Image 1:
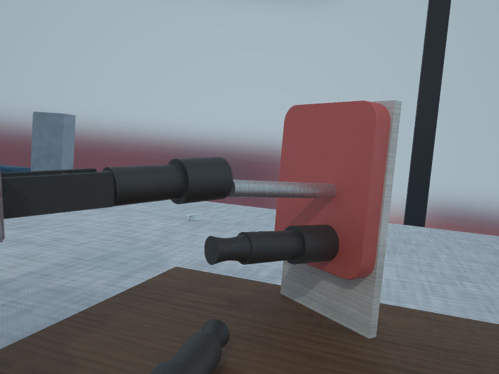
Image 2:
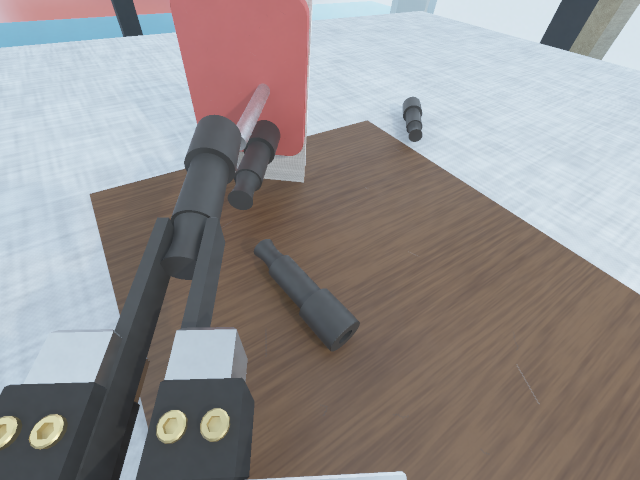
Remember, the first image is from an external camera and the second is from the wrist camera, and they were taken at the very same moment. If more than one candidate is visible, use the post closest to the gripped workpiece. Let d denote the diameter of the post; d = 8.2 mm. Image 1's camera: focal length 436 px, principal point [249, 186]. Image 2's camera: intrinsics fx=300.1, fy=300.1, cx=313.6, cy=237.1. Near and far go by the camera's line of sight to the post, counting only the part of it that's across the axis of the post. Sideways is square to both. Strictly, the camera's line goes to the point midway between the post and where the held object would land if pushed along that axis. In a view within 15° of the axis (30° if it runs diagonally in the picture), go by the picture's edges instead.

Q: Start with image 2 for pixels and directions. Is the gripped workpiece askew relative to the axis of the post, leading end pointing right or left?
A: Left
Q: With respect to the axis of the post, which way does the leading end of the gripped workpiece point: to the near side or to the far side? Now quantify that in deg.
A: Near side, 0.5°
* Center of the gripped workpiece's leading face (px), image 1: [220, 178]
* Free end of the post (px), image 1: [230, 188]
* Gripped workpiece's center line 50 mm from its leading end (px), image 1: [119, 186]
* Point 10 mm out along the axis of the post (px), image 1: [211, 188]
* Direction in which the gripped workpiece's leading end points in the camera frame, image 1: [0.76, -0.08, 0.65]
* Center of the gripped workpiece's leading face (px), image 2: [219, 134]
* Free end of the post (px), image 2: [237, 142]
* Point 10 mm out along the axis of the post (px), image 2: [231, 154]
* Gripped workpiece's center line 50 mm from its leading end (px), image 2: [197, 215]
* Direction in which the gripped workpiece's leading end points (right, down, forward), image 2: [-0.04, -0.78, 0.62]
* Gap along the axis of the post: 1.6 mm
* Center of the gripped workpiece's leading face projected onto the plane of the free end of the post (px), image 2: [220, 133]
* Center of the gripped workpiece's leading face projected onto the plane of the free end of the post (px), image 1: [223, 178]
